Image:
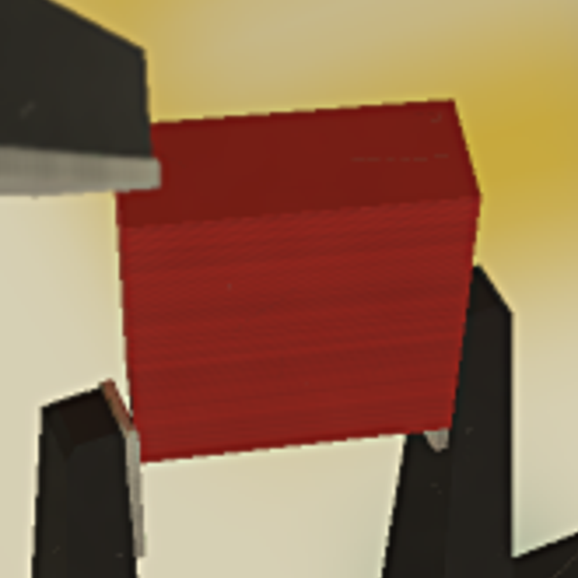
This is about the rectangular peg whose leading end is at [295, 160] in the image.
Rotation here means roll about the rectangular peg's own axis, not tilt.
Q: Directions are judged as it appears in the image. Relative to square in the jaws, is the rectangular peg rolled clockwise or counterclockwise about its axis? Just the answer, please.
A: clockwise
